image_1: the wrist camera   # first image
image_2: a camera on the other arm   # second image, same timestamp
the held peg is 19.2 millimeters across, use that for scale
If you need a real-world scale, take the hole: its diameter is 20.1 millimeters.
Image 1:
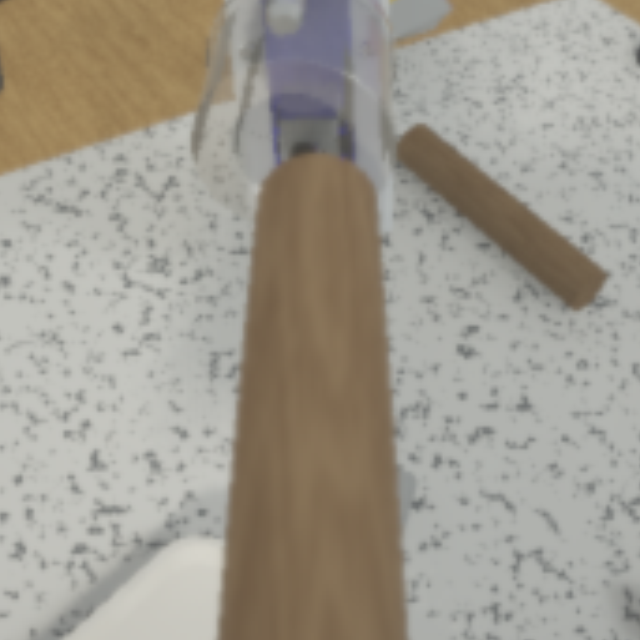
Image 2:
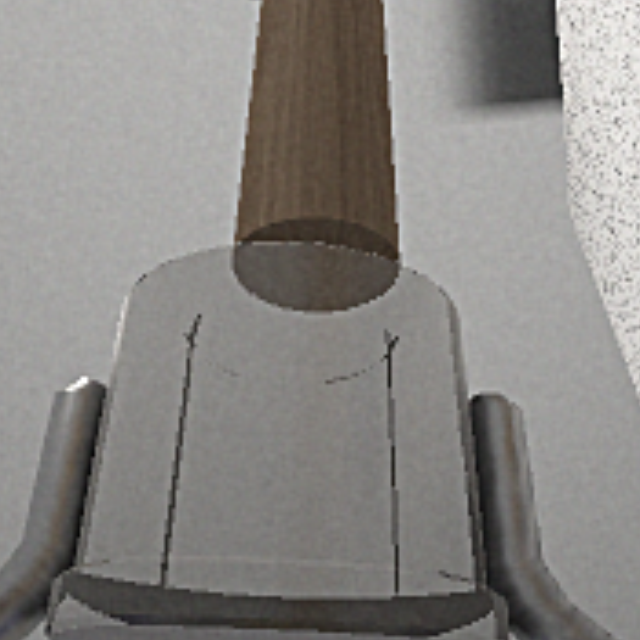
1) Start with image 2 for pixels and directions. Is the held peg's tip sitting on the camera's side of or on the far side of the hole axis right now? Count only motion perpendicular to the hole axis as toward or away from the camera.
Far side
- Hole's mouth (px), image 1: (293, 151)
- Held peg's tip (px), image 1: (317, 204)
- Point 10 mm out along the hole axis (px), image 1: (289, 185)
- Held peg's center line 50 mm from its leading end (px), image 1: (314, 456)
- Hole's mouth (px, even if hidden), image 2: (290, 334)
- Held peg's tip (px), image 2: (315, 268)
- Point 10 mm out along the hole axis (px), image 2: (294, 259)
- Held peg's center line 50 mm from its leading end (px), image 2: (322, 9)
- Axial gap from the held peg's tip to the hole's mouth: 11.9 mm
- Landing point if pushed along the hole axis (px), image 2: (313, 354)
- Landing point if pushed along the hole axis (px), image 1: (319, 162)
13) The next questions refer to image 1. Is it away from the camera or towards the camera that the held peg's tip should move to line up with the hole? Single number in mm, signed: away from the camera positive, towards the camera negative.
-1.9
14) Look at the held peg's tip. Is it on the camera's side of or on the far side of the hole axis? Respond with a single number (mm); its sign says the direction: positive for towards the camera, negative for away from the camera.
-1.9
